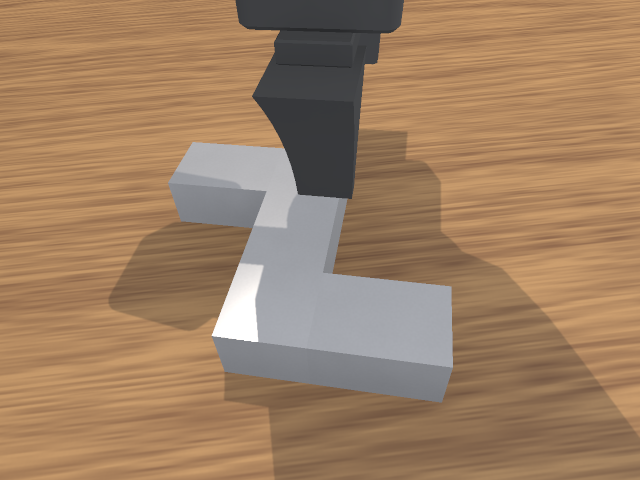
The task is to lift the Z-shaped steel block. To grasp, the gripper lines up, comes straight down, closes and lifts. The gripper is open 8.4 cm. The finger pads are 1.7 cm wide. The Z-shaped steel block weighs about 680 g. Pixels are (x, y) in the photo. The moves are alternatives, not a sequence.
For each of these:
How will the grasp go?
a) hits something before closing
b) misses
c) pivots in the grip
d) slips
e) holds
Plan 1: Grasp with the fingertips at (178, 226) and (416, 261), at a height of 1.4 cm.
e
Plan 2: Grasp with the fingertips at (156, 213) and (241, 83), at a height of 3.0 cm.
b
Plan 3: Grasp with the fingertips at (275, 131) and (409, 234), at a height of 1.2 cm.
d
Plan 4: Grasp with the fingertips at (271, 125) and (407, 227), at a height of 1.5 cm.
d
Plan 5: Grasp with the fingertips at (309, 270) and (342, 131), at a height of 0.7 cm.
a
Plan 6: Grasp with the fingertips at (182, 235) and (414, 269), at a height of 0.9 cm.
e
